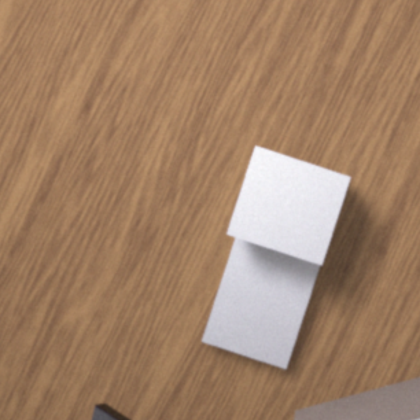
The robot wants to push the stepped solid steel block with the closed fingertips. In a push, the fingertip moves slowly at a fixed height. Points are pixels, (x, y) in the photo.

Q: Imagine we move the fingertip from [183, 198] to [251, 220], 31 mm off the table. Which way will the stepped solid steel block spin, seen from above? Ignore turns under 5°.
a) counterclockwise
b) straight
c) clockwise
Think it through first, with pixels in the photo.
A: In the photo, it goes mostly right.
The center of mass is at [284, 230].
The push's line passes through the center of mass.
Pushing right, through the center of mass, slides it with almost no turn.
Answer: b
